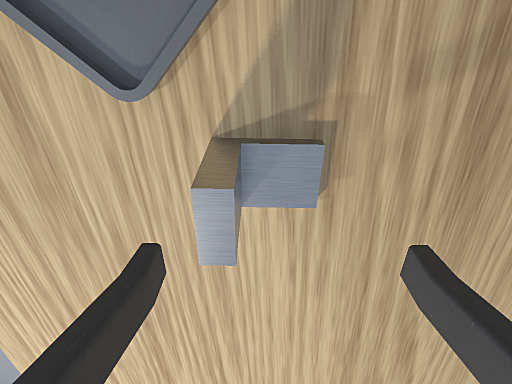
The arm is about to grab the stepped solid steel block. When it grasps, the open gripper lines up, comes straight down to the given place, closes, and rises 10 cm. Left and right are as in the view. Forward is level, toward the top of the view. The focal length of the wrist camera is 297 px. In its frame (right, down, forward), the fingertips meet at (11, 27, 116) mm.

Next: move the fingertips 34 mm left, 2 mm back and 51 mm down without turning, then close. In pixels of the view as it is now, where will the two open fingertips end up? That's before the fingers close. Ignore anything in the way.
(128, 196) and (301, 197)

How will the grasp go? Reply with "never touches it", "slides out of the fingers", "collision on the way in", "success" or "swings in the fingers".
success

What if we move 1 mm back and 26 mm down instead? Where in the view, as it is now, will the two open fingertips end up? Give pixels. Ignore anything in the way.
(179, 222) and (379, 224)

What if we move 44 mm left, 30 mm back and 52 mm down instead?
(122, 235) and (280, 236)

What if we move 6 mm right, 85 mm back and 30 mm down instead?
(208, 328) and (359, 329)

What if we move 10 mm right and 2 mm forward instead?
(189, 255) and (432, 257)

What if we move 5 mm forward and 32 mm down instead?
(180, 204) and (378, 206)

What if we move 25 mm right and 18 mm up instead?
(223, 296) and (501, 299)

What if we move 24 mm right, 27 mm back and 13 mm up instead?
(225, 333) and (461, 336)
